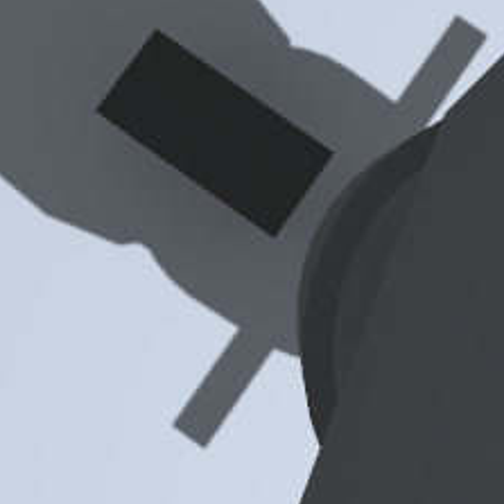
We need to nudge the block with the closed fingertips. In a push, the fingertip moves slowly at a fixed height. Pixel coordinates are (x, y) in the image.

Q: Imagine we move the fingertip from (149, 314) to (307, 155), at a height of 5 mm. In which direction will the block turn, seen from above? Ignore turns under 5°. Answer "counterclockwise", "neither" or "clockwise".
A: counterclockwise
